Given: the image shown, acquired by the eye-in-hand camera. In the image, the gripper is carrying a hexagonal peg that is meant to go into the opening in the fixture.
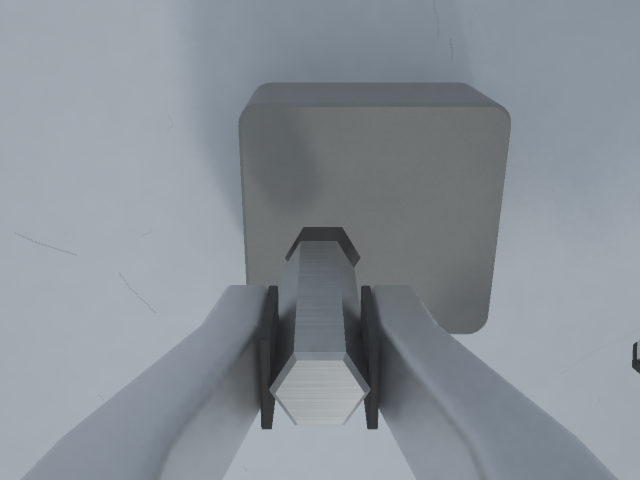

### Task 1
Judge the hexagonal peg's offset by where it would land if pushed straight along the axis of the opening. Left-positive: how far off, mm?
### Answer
1 mm
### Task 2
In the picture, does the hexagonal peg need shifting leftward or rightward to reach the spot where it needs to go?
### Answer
It needs shifting rightward.
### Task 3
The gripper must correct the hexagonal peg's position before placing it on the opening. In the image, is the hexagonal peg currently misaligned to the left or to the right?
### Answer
To the left
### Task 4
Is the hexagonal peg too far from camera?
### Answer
No
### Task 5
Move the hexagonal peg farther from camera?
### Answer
Yes
